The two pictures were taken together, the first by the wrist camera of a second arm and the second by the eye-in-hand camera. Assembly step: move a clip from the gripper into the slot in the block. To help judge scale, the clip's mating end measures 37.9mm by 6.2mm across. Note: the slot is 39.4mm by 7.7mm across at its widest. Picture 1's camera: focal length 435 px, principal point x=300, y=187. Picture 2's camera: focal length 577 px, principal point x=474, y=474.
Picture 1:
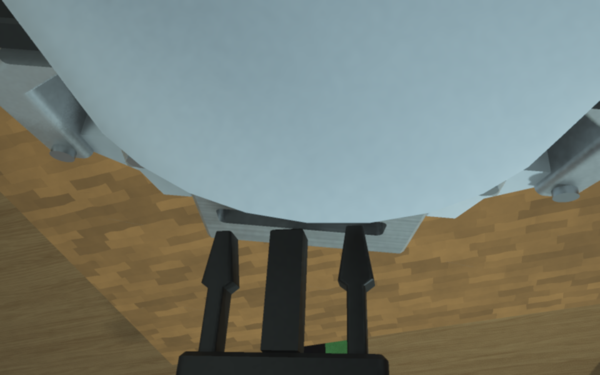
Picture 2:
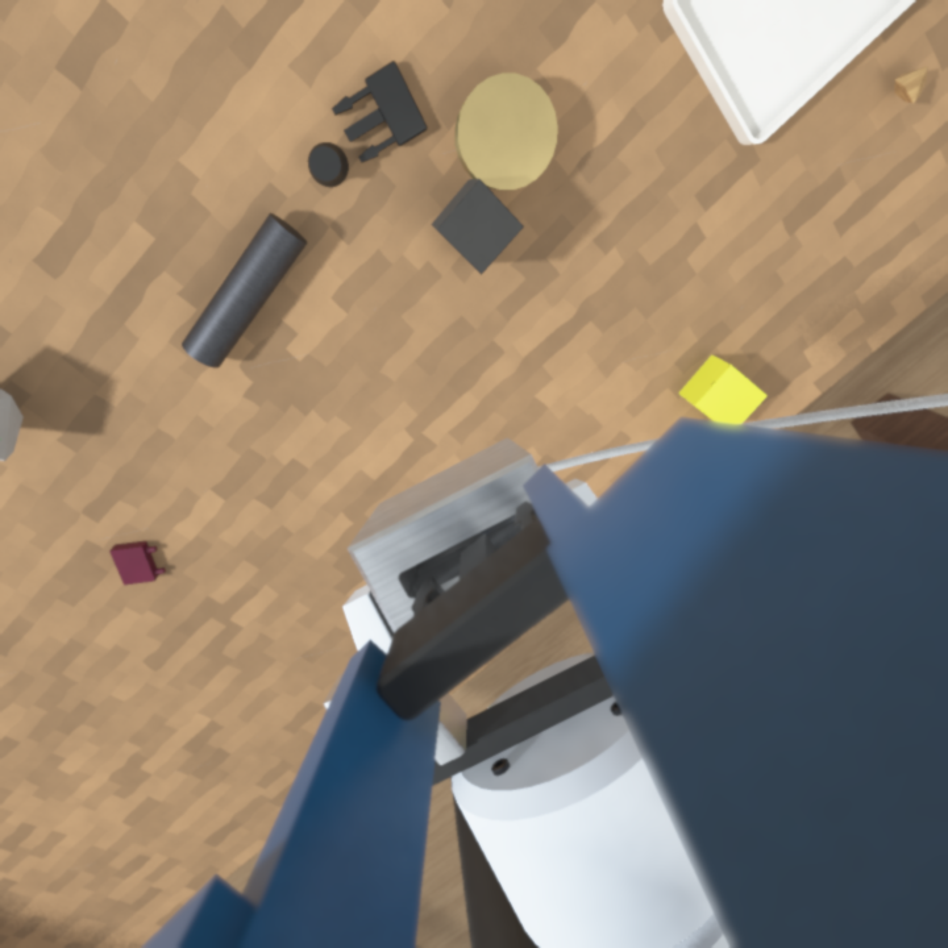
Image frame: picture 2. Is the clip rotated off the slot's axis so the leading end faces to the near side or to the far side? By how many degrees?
near side, 1°
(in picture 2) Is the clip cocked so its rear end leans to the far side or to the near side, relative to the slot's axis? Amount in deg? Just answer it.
far side, 1°
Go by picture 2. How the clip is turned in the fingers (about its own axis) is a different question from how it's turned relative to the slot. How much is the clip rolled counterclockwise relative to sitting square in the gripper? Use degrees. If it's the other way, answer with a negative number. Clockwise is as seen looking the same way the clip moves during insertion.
-6
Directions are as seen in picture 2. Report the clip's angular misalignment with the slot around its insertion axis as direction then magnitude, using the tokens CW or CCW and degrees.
CCW 12
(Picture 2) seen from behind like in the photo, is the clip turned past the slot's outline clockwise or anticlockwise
anticlockwise
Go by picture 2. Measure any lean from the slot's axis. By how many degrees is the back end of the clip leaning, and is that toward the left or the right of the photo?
2°, toward the left.
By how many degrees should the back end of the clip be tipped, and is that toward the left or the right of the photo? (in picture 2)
2°, toward the right.
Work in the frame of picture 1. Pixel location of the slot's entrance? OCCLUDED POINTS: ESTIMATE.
x=300, y=222
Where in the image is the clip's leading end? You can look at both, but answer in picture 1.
x=289, y=233
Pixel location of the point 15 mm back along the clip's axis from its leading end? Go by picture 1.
x=285, y=298
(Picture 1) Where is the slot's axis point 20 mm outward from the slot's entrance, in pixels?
x=293, y=308
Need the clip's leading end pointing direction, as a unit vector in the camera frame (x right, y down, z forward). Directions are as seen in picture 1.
[0.04, -0.87, 0.49]
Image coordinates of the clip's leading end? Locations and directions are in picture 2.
x=480, y=552
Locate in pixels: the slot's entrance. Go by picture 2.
x=471, y=552
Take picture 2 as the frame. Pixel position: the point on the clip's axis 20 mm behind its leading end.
x=481, y=578
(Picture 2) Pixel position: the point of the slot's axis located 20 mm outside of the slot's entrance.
x=474, y=576
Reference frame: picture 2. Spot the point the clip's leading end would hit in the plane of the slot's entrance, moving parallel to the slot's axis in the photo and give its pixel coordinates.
x=480, y=549
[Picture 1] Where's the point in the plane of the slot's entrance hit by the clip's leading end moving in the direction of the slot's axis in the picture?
x=290, y=221
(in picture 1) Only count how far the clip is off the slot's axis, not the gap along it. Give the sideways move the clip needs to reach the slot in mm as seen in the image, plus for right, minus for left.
+2.4 mm
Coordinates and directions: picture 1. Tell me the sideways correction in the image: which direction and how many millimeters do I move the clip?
Right, 2.4 mm
